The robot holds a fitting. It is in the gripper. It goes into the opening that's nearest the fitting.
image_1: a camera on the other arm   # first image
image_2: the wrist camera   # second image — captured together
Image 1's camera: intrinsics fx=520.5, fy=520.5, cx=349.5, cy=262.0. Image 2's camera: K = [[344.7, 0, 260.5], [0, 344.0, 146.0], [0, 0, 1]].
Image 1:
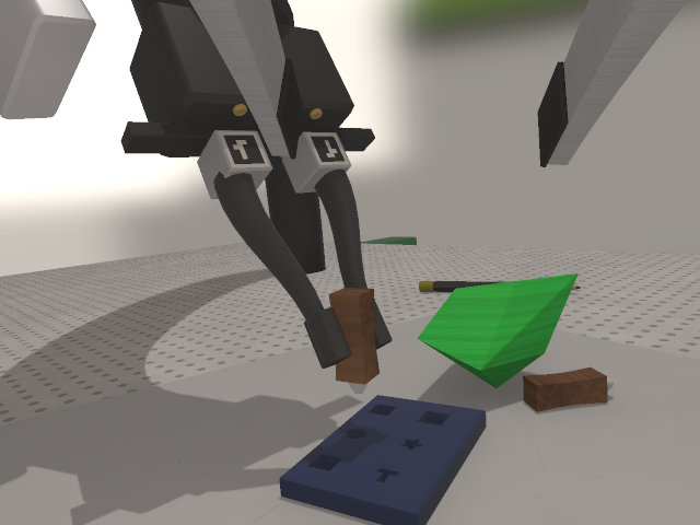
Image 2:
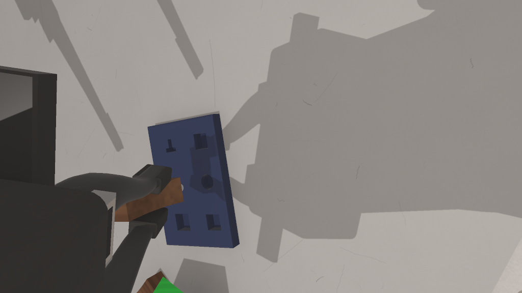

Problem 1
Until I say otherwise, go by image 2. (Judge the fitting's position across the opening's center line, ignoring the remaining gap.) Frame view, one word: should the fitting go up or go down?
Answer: down
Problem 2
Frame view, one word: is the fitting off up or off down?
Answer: up
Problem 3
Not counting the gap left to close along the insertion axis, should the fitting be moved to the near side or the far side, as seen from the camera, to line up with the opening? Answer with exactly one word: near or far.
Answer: near
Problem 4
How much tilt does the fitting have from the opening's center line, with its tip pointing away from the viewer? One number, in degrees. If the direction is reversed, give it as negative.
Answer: 0
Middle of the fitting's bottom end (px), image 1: [359, 392]
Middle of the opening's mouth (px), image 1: [356, 433]
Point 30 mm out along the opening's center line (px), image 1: [350, 353]
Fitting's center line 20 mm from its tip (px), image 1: [355, 337]
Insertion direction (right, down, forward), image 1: [0.07, 0.99, 0.14]
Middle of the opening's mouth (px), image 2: [207, 182]
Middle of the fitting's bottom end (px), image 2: [180, 187]
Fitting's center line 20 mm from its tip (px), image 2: [148, 197]
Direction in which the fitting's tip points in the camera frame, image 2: [0.49, -0.11, 0.86]
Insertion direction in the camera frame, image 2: [0.49, -0.11, 0.86]
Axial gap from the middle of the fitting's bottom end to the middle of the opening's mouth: 16.4 mm
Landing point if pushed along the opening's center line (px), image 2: [202, 180]
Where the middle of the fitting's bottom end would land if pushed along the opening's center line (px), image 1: [362, 435]
